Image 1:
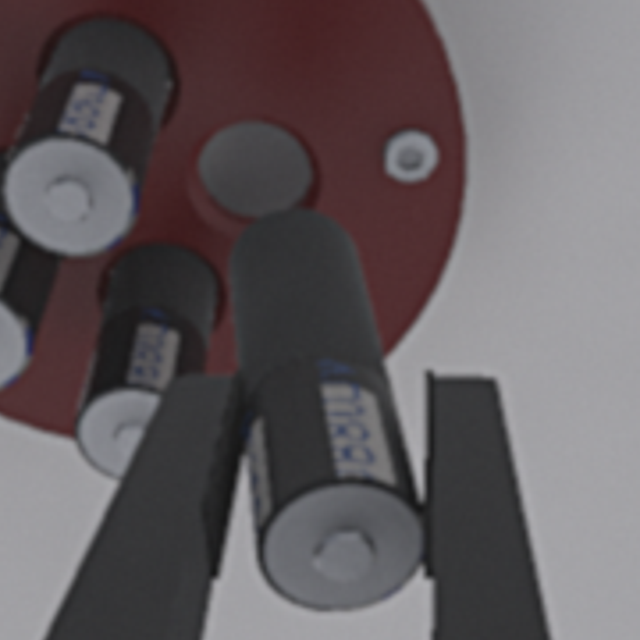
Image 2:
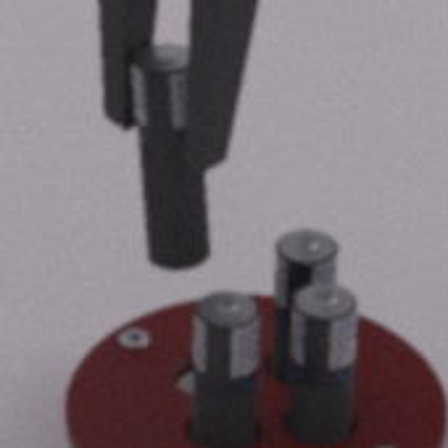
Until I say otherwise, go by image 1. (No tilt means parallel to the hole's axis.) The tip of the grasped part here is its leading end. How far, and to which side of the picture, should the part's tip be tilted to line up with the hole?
5° to the right

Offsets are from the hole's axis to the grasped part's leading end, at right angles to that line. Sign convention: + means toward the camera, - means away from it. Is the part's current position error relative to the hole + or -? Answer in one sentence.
The error is +.

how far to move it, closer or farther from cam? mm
farther, 4.8 mm

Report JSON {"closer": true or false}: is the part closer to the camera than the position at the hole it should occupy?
{"closer": true}

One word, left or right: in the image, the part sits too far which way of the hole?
right
